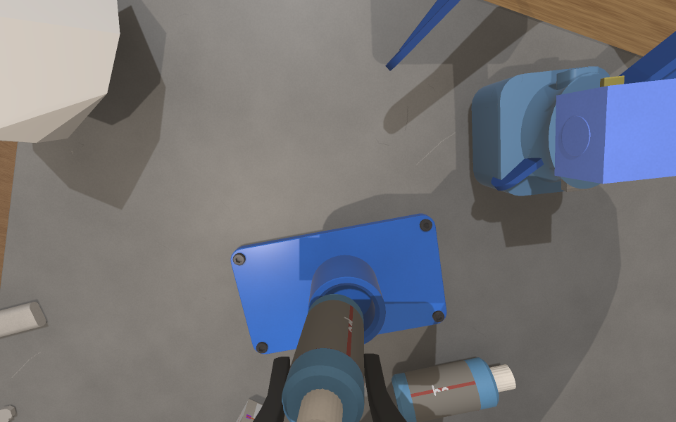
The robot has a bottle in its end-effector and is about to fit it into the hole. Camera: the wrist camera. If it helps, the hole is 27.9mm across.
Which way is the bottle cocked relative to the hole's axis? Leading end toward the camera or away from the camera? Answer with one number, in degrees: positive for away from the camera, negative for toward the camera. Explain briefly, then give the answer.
Leading end at [335, 318]
50 mm back along its center line: [323, 393]
If it were straight, that would be at [337, 396]
The difference has a component of 3.0 px toward the camera
At about 2.64 px/mm, that's 3.0 / 2.64 = 1.1 mm
Its back end leans asin(1.1 / 50) = 1° that way, so its leading end points away from the camera
Answer: 1
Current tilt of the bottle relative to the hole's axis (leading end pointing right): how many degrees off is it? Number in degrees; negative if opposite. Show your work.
Leading end at [335, 318]
50 mm back along its center line: [323, 393]
If it were straight, that would be at [337, 396]
The difference has a component of 13.0 px left
At about 3.04 px/mm, that's 13.0 / 3.04 = 4.3 mm
Its back end leans asin(4.3 / 50) = 5° that way, so its leading end points right
Answer: 5
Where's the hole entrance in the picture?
[346, 313]
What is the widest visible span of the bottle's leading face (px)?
47
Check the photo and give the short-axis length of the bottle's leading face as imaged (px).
43
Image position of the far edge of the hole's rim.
[348, 339]
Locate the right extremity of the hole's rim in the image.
[375, 312]
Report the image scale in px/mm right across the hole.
2.1
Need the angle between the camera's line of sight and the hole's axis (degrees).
29
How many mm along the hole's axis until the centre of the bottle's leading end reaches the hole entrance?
4.0 mm
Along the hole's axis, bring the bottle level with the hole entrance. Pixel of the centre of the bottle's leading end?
[335, 314]
